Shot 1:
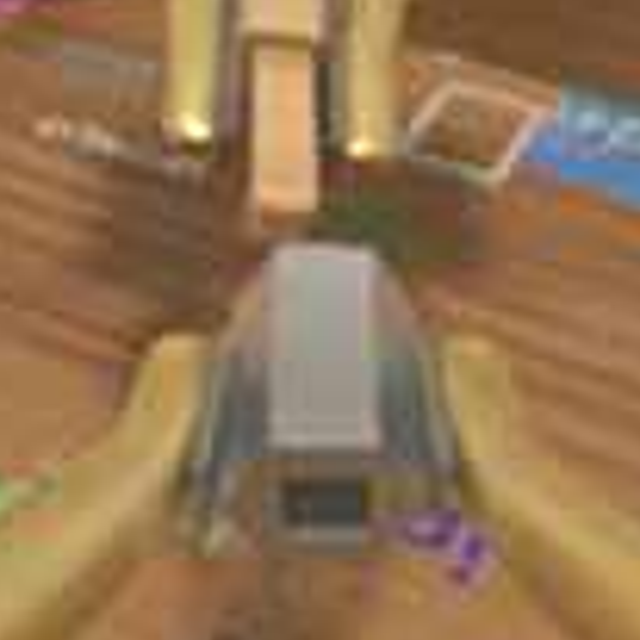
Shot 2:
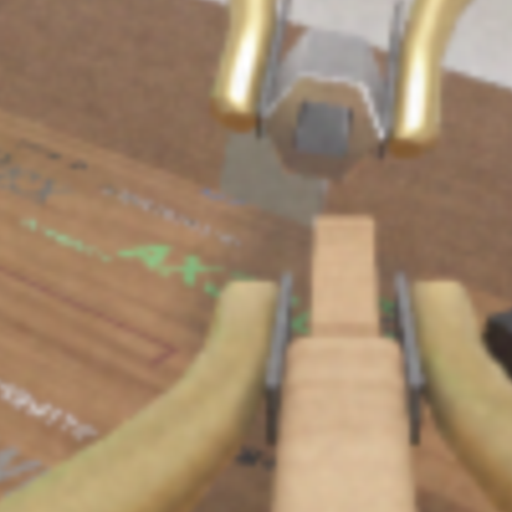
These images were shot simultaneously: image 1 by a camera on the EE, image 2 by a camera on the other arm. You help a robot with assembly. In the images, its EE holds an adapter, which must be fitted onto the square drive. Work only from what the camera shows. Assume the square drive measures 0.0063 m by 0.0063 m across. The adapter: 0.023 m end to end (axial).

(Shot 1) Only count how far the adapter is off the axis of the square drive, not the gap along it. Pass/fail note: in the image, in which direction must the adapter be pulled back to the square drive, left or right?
Left
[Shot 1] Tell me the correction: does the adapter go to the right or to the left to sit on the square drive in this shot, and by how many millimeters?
To the left, 4 millimeters
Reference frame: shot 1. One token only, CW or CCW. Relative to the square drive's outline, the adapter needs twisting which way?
CW
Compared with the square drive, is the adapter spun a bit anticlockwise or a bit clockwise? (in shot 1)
anticlockwise
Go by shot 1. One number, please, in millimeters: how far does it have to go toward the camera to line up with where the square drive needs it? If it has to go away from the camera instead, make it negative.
-6 mm
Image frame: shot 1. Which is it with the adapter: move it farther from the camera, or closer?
Move it farther from the camera, 6 mm.
